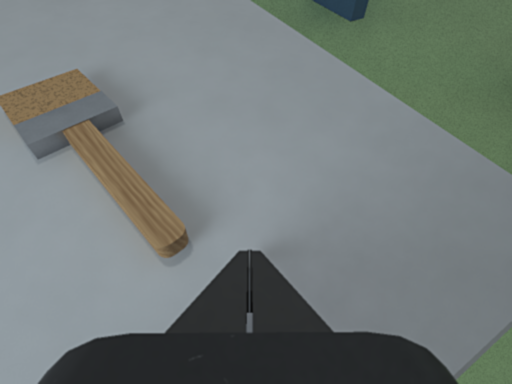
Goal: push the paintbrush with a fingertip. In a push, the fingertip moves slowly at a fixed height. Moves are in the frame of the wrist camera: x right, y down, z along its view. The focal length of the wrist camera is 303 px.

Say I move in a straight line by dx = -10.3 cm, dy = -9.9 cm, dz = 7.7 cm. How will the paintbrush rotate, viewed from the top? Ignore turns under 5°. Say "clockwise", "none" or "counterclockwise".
counterclockwise
